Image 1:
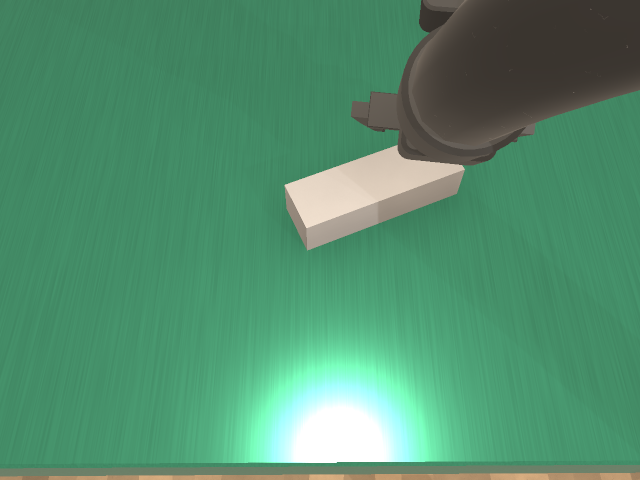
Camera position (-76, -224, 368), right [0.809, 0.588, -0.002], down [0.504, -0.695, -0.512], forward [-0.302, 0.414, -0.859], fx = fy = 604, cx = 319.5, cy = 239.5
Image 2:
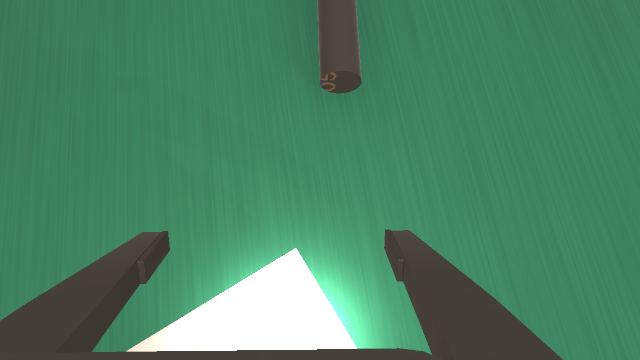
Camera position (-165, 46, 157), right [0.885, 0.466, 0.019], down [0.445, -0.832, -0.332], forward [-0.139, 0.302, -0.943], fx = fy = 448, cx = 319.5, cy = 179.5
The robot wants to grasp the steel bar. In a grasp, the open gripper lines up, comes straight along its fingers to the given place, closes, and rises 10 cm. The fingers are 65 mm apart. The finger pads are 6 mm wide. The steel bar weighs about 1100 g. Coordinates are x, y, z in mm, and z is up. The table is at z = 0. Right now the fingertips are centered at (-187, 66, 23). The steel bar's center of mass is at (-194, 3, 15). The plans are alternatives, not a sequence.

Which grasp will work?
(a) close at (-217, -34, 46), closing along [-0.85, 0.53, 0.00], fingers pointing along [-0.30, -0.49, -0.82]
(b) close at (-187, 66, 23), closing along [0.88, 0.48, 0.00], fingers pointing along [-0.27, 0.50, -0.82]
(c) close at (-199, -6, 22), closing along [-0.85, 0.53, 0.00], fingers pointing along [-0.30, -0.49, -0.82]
(c)

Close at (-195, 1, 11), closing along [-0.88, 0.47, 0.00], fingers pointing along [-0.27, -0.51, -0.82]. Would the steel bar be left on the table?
No

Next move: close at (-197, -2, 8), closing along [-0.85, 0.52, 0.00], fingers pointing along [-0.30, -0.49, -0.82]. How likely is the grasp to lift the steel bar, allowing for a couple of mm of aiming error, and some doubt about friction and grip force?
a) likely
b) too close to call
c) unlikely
a
